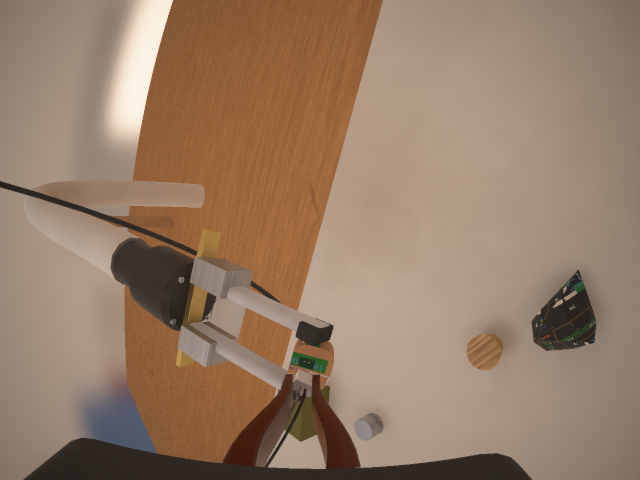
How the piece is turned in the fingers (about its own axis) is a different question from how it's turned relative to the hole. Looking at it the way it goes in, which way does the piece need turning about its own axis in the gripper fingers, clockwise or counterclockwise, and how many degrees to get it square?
28.3° counterclockwise

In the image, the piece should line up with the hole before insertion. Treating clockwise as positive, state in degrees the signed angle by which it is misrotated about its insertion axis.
+12.8°
